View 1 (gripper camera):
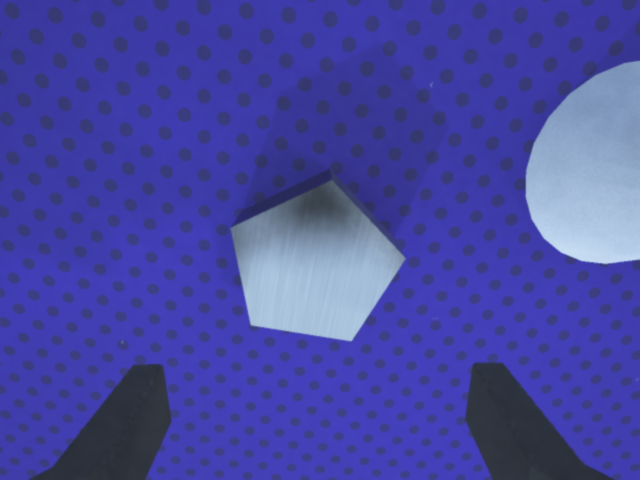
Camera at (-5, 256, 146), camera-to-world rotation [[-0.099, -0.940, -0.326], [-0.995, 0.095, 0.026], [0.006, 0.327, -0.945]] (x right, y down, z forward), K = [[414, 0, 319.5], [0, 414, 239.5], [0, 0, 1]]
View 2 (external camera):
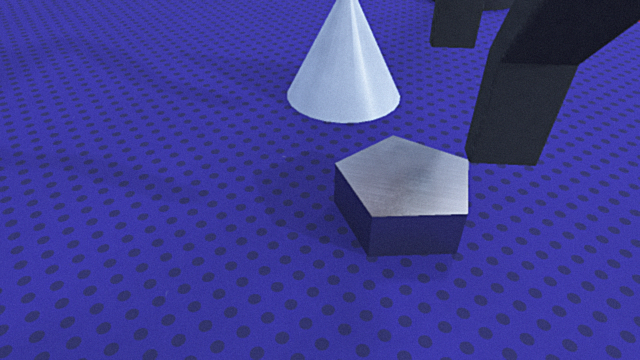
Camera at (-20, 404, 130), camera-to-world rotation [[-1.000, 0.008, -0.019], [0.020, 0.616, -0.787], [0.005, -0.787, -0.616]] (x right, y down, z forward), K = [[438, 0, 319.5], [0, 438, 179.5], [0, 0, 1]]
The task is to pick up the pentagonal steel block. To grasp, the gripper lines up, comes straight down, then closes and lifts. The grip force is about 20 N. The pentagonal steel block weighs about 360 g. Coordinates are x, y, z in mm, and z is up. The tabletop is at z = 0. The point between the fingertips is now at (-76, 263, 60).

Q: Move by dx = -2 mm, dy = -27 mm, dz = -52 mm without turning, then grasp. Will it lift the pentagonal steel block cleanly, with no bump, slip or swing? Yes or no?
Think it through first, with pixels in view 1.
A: Open fingertips: (287, 297) and (492, 296)
Their height above the table: 8 mm
Way in: a finger hits the pentagonal steel block at (282, 291).
Answer: No
